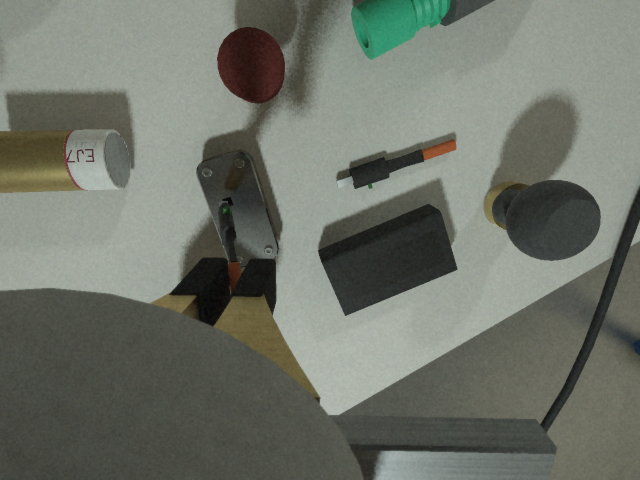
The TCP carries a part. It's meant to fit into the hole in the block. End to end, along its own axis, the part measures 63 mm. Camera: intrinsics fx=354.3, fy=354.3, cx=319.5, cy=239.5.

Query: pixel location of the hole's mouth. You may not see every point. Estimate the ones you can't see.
(227, 202)
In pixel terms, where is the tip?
(223, 204)
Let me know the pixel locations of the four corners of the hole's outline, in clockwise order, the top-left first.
(222, 199), (230, 196), (233, 205), (225, 207)
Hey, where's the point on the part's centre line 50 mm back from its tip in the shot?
(234, 275)
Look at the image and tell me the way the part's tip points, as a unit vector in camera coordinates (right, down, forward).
[-0.29, -0.57, 0.77]
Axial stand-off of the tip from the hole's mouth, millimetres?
8 mm
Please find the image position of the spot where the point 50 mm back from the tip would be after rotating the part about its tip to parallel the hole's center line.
(200, 239)
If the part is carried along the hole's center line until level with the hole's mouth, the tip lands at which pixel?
(226, 200)
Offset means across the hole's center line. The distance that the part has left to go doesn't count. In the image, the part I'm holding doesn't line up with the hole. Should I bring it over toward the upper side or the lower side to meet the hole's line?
lower
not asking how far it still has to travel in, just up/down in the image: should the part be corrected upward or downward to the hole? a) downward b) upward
a
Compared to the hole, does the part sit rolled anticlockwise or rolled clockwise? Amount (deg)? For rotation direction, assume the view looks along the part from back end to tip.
Can't tell exactly from this view: probably between 42 degrees clockwise and 10 degrees clockwise. I'd look again from closer, or from another side.
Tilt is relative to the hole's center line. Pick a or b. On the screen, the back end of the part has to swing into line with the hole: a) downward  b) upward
b
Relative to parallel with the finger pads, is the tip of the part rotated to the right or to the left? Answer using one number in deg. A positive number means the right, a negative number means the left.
-17
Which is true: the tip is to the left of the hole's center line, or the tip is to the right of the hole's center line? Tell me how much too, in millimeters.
Left, 1 mm
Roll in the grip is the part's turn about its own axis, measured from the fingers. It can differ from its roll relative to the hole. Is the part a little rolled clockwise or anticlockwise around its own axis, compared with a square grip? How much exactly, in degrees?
Can't tell exactly from this view: probably between 14 degrees clockwise and 18 degrees anticlockwise. I'd look again from closer, or from another side.
